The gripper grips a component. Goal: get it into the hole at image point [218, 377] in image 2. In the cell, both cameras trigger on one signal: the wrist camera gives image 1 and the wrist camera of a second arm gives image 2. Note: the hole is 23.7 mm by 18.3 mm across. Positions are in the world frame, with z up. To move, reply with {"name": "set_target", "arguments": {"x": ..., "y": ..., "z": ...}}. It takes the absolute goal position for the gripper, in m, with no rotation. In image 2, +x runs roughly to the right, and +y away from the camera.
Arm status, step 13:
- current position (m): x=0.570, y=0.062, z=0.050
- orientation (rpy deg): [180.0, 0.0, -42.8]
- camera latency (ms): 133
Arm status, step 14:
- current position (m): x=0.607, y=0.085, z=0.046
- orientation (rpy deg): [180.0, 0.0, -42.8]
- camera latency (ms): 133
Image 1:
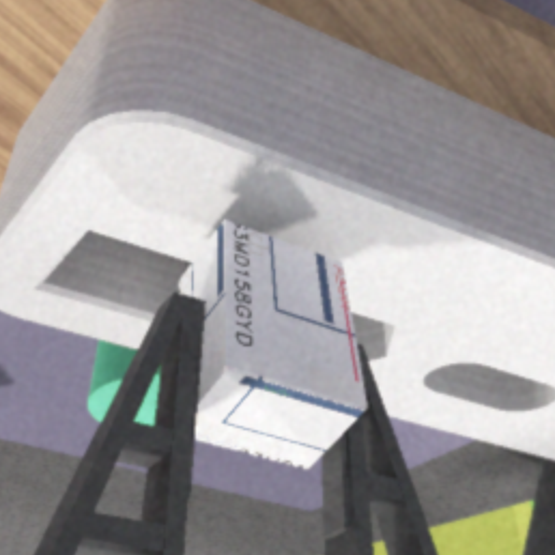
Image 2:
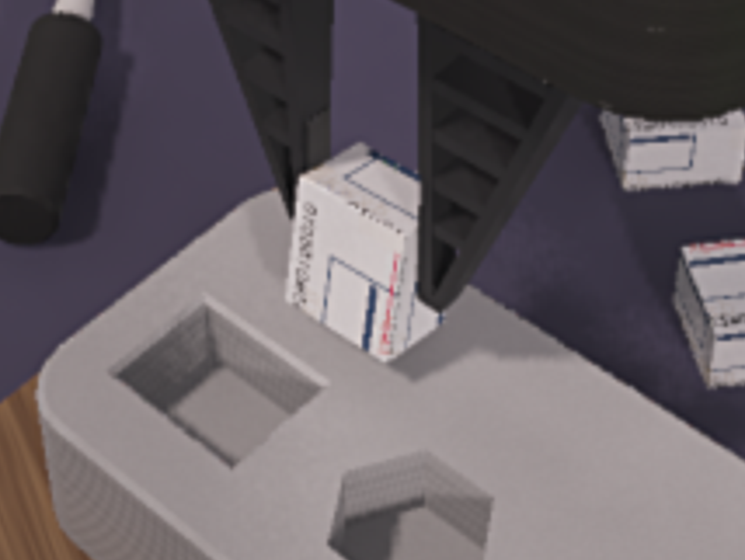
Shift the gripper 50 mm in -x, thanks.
{"name": "set_target", "arguments": {"x": 0.557, "y": 0.085, "z": 0.046}}
